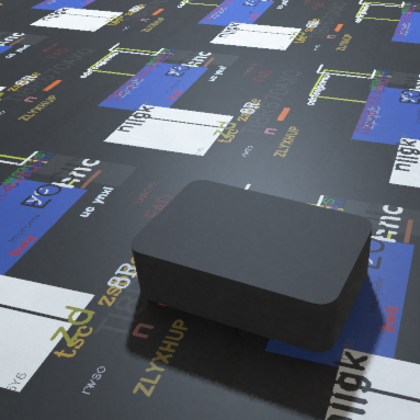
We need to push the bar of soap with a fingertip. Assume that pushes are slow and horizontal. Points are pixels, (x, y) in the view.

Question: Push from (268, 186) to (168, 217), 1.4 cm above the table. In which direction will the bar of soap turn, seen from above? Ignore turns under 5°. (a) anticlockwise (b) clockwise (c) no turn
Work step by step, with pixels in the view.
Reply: In the view, it goes mostly left.
The center of mass is at (254, 257). Projected to the push's height, it's at (254, 252).
The push's line passes above the center of mass.
Pushing left, above the center of mass, turns it counterclockwise.
Answer: a
